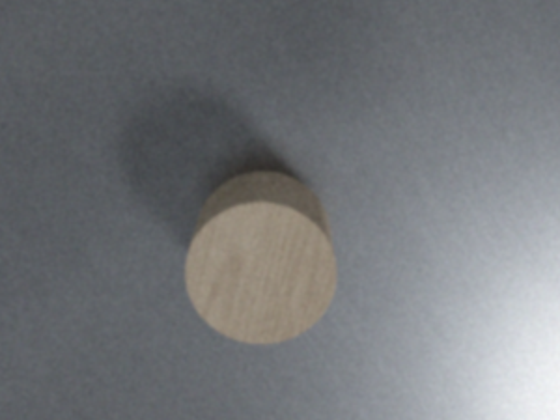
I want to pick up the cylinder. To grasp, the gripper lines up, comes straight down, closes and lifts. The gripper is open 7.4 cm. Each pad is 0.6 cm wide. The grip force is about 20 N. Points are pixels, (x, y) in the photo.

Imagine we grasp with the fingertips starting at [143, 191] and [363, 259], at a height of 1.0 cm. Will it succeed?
Yes
